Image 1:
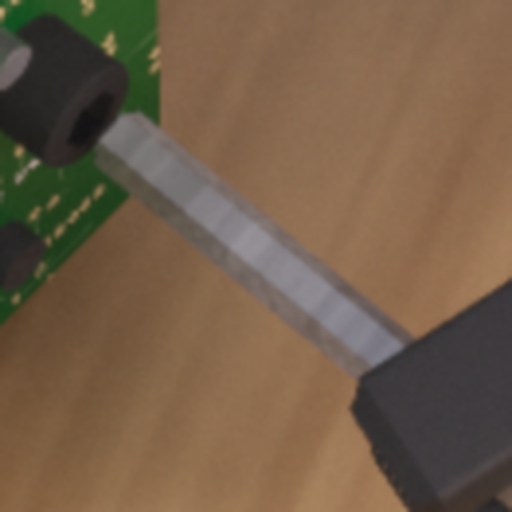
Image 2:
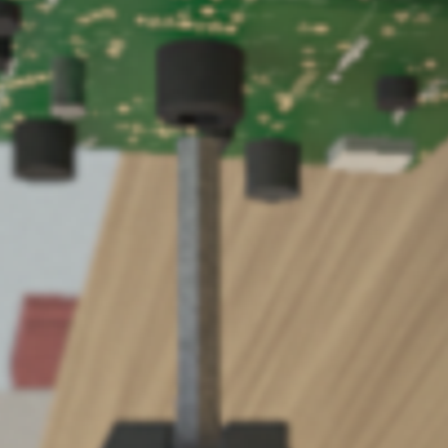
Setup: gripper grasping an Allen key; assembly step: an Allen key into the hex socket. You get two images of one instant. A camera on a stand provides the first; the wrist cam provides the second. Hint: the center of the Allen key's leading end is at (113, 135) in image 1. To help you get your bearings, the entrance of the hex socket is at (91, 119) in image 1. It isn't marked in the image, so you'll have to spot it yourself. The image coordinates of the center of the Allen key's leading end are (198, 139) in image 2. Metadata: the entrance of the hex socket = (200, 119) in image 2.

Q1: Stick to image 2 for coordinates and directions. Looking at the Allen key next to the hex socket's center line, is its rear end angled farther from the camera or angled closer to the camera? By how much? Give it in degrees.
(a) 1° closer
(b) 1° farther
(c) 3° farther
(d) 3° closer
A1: c
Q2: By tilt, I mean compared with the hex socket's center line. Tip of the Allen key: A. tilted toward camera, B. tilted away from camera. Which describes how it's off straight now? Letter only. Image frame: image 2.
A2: A
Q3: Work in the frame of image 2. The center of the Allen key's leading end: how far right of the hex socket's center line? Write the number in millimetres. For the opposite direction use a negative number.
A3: -0.1
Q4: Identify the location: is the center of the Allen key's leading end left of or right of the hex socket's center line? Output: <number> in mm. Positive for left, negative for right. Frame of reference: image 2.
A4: 0.1
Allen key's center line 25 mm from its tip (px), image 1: (374, 349)
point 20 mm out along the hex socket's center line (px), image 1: (306, 279)
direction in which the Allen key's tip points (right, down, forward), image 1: [-0.75, -0.60, 0.30]
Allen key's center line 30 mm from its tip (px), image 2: (198, 437)
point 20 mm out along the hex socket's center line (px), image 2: (198, 314)
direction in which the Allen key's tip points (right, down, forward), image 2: [0.00, -0.99, 0.10]
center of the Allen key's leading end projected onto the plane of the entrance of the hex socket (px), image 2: (198, 119)
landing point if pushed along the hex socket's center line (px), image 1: (91, 118)
